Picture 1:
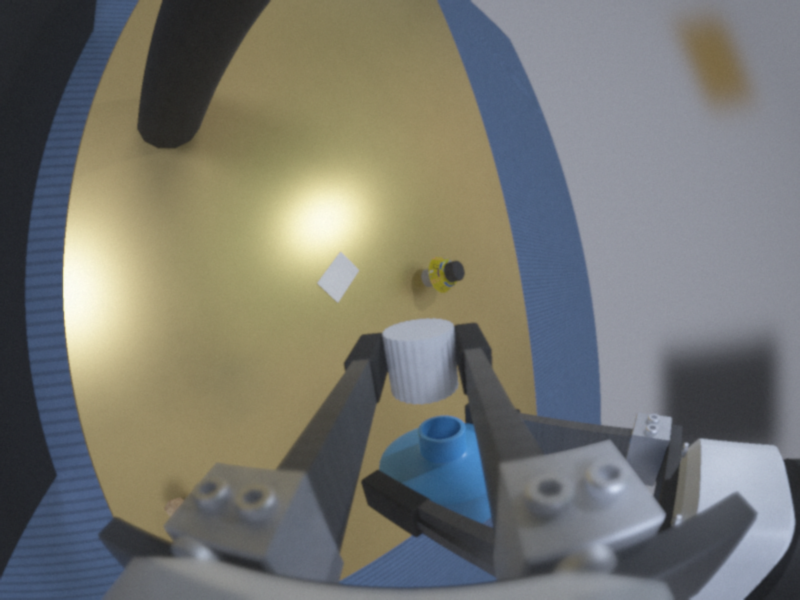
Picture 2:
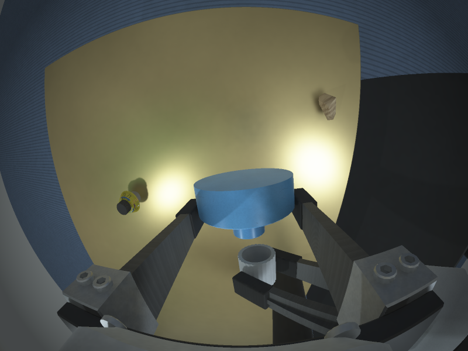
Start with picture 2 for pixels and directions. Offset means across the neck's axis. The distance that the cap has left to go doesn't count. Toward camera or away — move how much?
4 mm toward the camera.

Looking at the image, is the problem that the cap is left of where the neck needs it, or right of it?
It's right of it.

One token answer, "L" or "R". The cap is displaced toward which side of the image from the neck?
R
